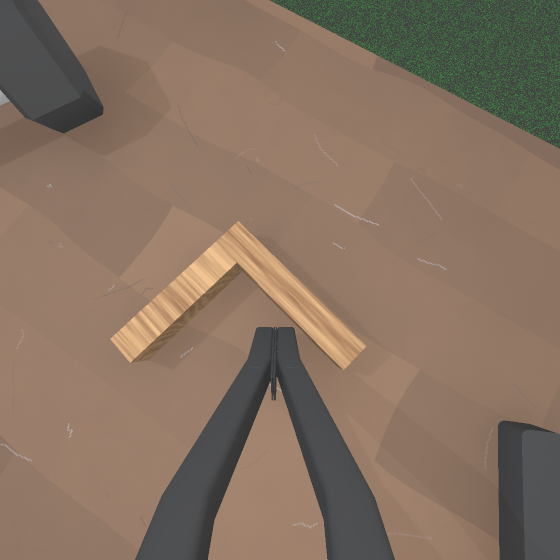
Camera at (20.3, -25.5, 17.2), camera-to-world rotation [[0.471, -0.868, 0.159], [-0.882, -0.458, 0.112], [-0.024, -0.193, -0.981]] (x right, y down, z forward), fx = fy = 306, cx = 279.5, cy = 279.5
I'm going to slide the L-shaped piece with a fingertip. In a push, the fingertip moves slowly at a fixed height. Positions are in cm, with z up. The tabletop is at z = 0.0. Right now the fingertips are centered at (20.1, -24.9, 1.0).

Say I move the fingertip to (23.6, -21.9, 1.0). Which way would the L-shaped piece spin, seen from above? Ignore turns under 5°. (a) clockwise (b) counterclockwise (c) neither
b
